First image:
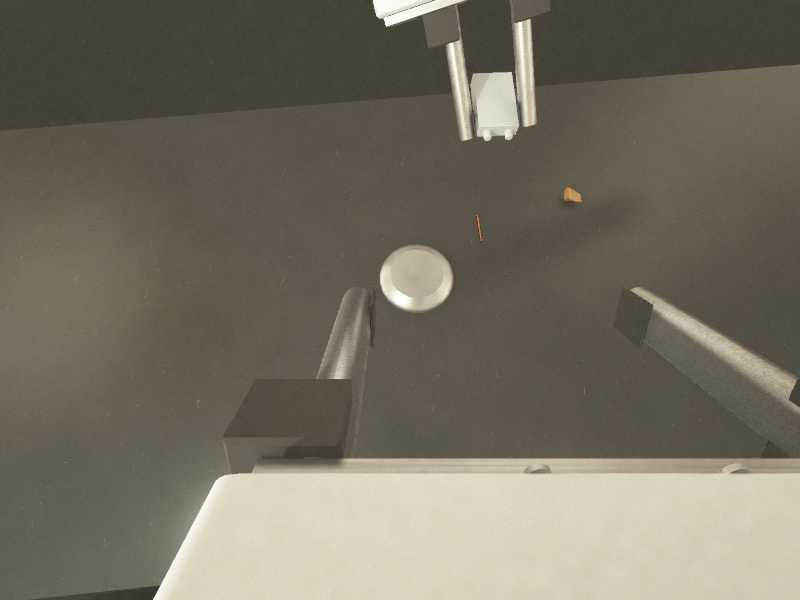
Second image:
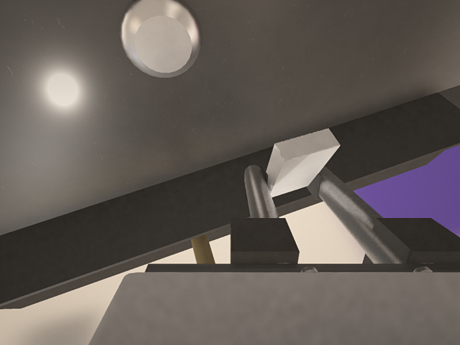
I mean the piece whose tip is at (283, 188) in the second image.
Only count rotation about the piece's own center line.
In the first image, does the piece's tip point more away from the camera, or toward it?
Toward
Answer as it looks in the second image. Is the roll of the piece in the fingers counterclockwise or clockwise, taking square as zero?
Counterclockwise
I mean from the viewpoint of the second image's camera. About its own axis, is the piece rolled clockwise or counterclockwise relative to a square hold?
Counterclockwise
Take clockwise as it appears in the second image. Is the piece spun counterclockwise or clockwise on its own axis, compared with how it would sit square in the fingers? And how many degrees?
Counterclockwise, 18 deg
